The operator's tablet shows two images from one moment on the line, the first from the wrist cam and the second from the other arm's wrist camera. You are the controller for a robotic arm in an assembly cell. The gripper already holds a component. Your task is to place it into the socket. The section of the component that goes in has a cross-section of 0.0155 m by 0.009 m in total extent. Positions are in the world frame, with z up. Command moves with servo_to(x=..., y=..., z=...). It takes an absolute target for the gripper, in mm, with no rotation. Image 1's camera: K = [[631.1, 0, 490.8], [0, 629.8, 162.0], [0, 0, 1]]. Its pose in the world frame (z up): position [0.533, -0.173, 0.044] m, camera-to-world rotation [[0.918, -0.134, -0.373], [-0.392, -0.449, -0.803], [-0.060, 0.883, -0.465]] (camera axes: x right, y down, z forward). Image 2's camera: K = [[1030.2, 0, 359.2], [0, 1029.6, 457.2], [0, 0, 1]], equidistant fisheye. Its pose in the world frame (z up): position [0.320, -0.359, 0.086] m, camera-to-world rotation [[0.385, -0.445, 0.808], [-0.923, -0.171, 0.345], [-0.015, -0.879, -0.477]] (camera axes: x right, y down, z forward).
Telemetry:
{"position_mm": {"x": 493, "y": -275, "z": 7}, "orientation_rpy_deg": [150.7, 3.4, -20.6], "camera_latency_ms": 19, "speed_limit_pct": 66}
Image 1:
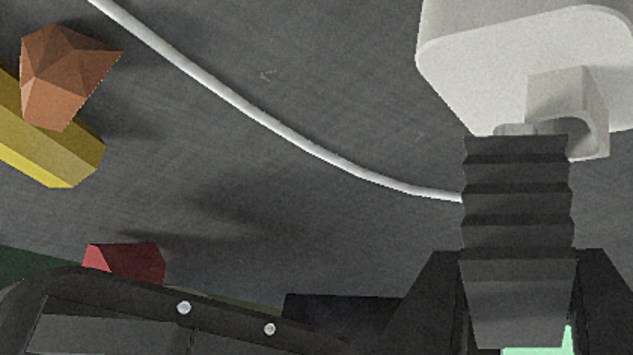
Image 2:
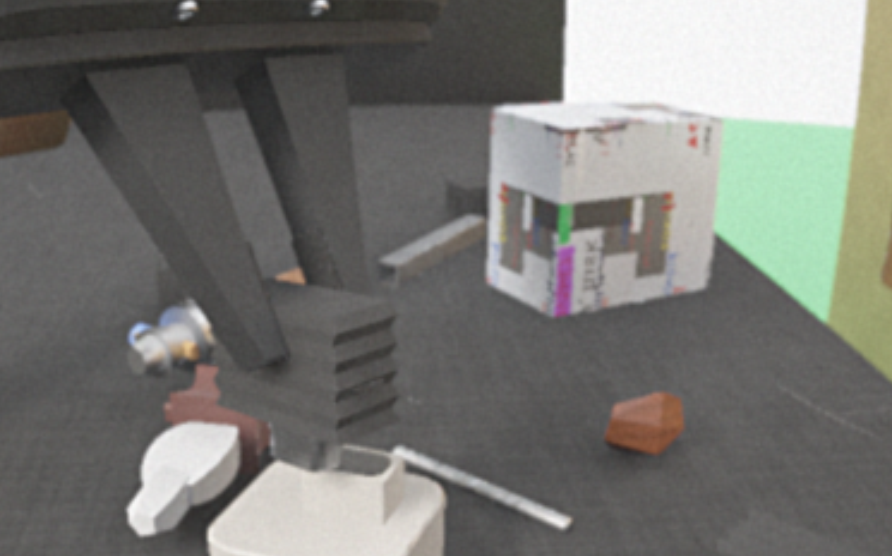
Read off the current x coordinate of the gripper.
493
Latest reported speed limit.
66%
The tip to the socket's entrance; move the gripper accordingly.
servo_to(x=502, y=-282, z=3)
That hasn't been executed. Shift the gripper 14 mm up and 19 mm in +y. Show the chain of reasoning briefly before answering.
Now at {"x": 493, "y": -275, "z": 7}
Move by {"x": 0, "y": 19, "z": 14}
x: 493 + 0 = 493
y: -275 + 19 = -256
z: 7 + 14 = 21
So: servo_to(x=493, y=-256, z=21)
